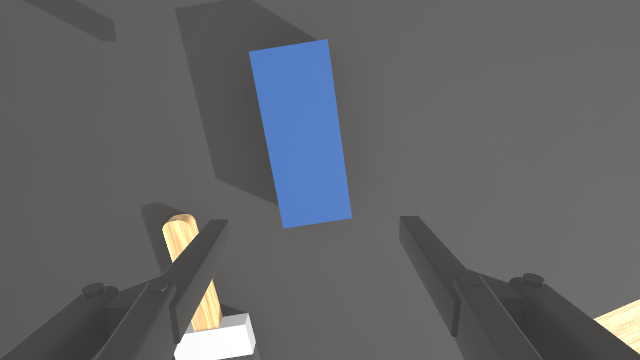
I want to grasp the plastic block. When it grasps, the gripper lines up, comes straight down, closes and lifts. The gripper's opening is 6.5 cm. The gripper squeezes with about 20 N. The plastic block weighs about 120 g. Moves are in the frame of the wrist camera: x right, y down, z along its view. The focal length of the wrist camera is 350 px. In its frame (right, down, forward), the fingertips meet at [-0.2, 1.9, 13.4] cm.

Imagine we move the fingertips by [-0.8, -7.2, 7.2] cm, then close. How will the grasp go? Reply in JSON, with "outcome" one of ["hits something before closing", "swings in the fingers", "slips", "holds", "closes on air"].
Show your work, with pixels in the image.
Open fingertips: [247, 90] and [357, 89]
Their height above the table: 1.4 cm
Way in: clear.
The fingers overlap it by 1.8 cm from their tips.
Width at the pads: 4.2 cm
Once gripped, the pads press on it about 5° from head-on.
Weight: about 120 g
Center of mass: [304, 136], 2.7 cm horizontally from the middle of where it's gripped
The pads can hold that.
Answer: {"outcome": "holds"}

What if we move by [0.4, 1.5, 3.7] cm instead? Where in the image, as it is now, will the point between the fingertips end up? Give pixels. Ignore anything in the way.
[323, 249]

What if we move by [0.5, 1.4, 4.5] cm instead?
[326, 244]

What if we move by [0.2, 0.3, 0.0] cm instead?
[319, 237]

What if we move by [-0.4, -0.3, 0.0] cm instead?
[304, 223]

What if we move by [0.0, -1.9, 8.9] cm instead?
[316, 180]

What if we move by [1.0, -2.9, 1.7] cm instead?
[339, 157]

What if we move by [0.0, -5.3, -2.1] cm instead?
[313, 74]

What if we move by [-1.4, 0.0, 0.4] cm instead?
[279, 228]
